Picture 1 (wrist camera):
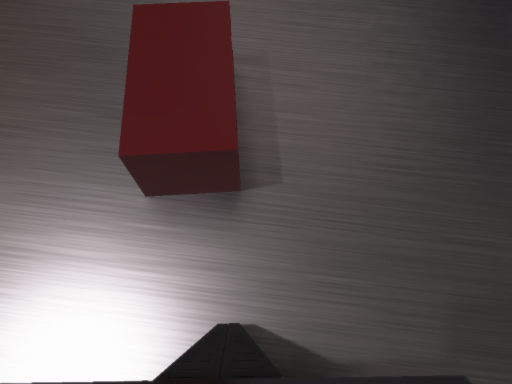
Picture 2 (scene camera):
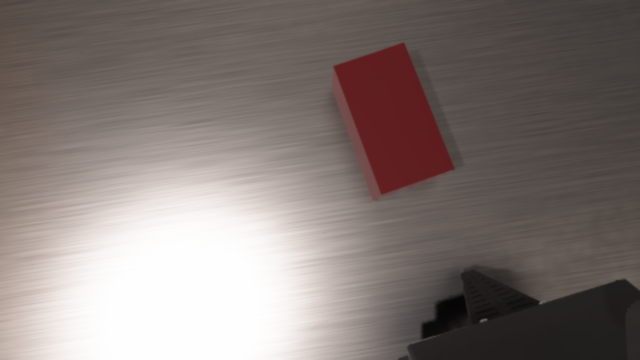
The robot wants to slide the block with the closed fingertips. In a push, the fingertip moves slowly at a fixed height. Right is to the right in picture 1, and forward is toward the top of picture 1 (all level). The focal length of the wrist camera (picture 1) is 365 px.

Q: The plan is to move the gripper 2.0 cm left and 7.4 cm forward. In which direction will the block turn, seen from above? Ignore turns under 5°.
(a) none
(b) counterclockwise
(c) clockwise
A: a
